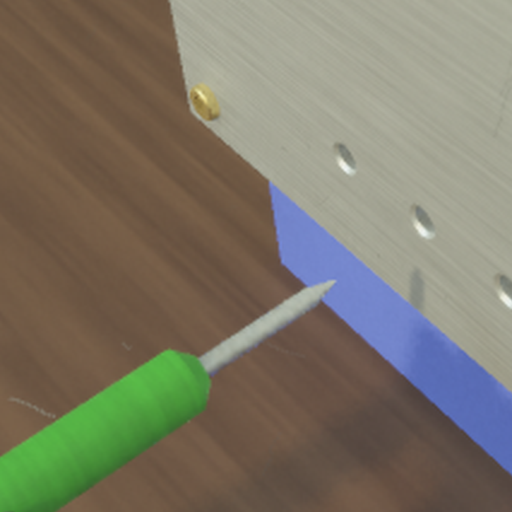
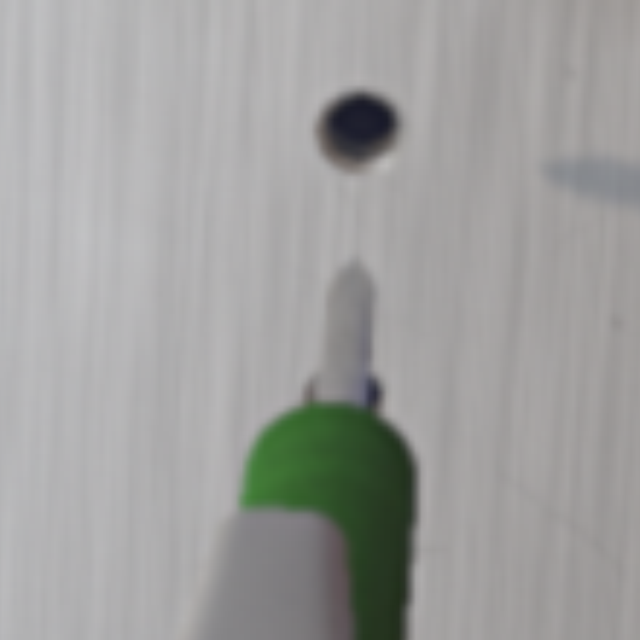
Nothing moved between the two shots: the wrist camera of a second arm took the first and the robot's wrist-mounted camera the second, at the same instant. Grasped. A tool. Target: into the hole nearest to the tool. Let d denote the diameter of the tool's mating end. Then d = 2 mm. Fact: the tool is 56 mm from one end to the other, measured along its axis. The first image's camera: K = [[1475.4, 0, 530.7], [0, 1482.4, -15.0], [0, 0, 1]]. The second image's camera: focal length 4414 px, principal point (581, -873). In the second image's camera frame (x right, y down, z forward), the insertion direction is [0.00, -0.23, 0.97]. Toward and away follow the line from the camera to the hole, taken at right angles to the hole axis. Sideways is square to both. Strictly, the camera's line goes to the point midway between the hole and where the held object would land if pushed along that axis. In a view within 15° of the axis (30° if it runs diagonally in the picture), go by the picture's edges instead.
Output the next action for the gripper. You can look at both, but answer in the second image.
It's lined up and straight, so slide it straight in.
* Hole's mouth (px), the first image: (422, 221)
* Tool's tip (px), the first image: (334, 281)
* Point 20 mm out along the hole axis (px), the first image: (261, 327)
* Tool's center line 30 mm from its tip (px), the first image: (61, 462)
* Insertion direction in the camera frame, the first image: [0.73, -0.41, 0.55]
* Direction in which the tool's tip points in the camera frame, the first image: [0.72, -0.42, 0.55]
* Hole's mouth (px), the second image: (362, 132)
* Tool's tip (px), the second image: (356, 258)
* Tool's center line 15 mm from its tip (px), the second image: (335, 448)
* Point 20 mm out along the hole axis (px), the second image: (336, 364)
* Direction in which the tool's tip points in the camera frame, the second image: [0.00, -0.22, 0.97]
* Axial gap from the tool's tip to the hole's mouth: 11.2 mm
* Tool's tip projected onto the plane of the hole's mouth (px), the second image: (369, 133)
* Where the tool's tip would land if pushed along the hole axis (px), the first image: (422, 223)
